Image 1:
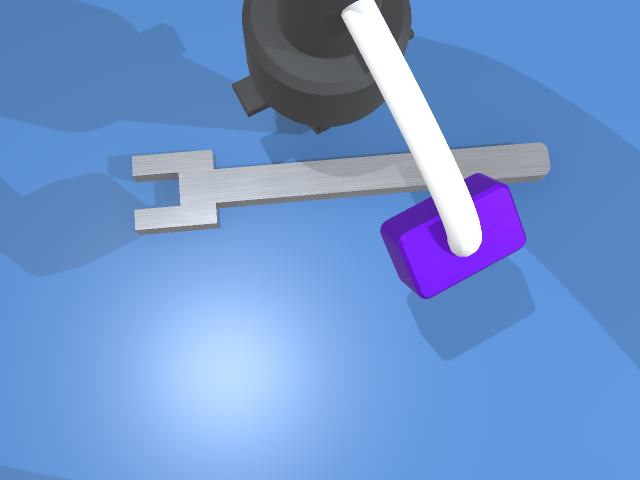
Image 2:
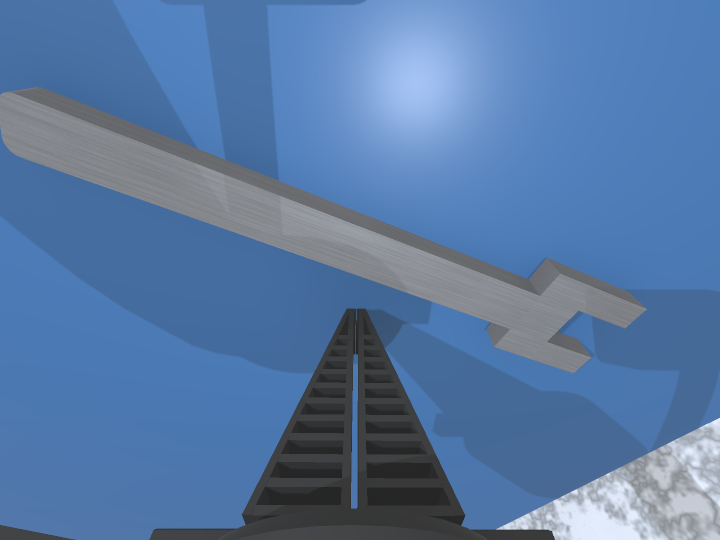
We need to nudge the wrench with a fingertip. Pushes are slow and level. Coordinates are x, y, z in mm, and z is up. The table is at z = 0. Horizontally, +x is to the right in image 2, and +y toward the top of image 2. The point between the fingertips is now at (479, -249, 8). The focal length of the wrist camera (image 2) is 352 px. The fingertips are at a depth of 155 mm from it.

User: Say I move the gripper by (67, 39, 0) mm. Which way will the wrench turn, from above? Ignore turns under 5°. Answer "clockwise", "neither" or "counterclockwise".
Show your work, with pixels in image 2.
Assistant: The push goes from (356, 316) to (533, 238).
In image 2, it goes mostly right.
The center of mass is at (389, 256).
The push's line passes below the center of mass.
Pushing right, below the center of mass, turns it counterclockwise.
Answer: counterclockwise
